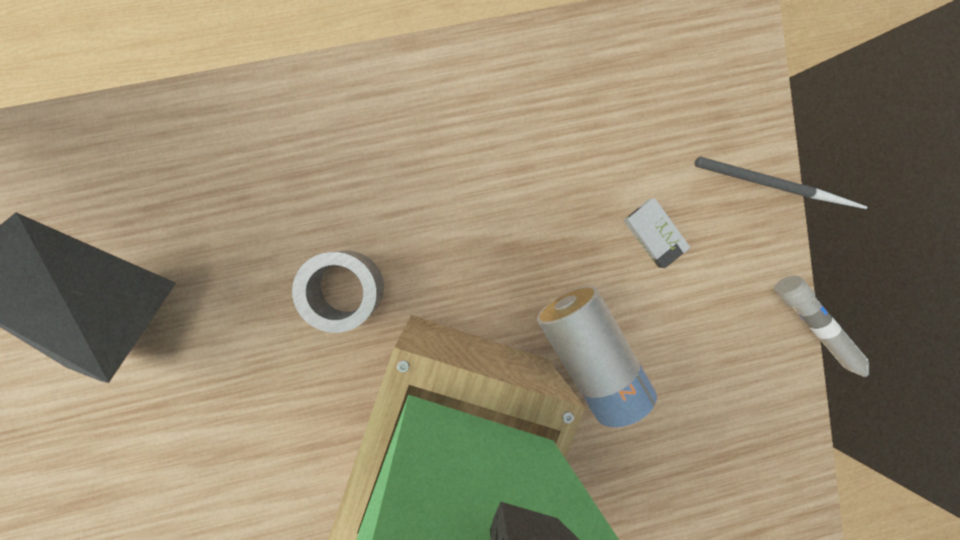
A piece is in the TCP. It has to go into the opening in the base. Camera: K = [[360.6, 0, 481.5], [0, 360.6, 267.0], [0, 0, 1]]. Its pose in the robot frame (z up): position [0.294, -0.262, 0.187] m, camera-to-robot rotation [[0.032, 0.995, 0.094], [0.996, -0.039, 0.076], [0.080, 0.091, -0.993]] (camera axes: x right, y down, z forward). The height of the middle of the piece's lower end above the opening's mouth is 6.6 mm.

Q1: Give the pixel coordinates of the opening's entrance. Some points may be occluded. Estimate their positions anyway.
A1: [459, 481]
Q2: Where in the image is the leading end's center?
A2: [456, 492]
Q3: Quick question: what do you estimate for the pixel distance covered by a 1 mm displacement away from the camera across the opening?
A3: 2.4
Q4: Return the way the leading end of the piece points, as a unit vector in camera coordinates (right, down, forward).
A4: [-0.12, 0.01, 0.99]
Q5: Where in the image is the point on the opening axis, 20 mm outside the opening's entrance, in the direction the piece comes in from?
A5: [460, 522]
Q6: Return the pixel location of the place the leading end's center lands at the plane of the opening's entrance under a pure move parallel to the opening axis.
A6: [456, 480]
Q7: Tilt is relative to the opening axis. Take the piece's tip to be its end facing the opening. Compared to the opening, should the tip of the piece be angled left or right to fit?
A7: Right.
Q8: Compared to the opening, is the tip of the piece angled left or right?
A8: Left.
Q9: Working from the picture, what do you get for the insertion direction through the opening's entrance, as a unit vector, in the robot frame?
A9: [0.00, 0.00, -1.00]
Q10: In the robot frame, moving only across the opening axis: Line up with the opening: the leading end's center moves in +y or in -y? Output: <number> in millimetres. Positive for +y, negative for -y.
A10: 1.4
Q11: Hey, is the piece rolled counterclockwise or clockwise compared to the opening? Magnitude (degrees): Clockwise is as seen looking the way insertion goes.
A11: Clockwise, 1 deg
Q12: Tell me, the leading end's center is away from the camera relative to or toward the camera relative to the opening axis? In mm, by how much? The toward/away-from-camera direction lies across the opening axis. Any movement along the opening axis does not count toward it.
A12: Toward, 0.6 mm
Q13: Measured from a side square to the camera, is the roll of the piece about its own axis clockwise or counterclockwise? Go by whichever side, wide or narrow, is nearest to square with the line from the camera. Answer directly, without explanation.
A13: Clockwise
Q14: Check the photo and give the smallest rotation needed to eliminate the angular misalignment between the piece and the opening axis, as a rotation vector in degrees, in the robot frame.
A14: [2, 6, 0]
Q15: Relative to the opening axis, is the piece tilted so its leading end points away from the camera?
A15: Yes
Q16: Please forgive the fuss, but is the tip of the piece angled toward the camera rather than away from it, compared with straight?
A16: No
